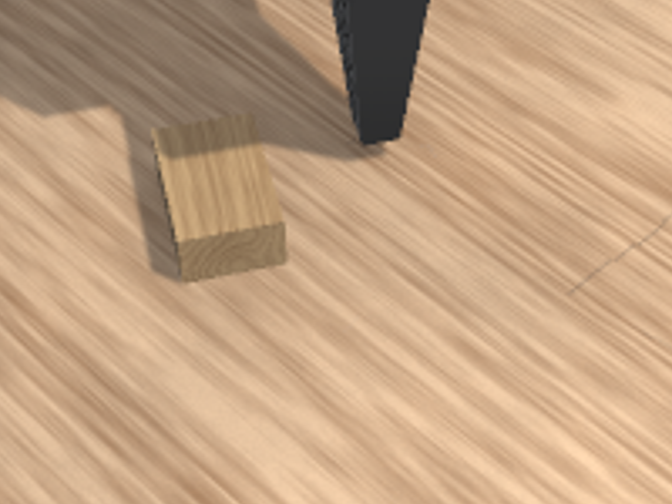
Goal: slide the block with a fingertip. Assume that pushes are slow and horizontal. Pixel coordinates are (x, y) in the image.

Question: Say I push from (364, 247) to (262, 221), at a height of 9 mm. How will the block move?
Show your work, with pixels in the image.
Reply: In the image, it goes mostly left.
The center of mass is at (218, 195). Projected to the push's height, it's at (217, 189).
The push's line passes below the center of mass.
Pushing left, below the center of mass, turns it clockwise.
Answer: It slides, and turns clockwise by about 15° (seen from above).
